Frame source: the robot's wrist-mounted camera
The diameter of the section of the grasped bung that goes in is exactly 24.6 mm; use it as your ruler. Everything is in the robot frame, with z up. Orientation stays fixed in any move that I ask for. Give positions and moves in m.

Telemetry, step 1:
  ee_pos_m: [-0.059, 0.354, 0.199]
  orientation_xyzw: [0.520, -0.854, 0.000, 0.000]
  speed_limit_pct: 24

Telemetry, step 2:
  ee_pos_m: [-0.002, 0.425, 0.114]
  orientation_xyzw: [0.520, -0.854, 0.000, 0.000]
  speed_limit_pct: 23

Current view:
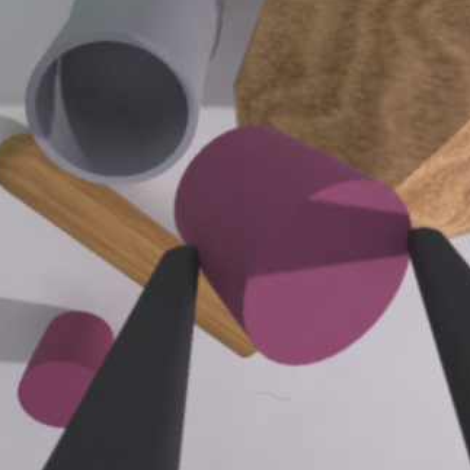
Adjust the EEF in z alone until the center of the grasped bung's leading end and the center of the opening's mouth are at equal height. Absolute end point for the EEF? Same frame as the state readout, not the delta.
[-0.002, 0.425, 0.095]

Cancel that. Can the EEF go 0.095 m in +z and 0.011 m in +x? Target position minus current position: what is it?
[0.011, 0.000, 0.095]
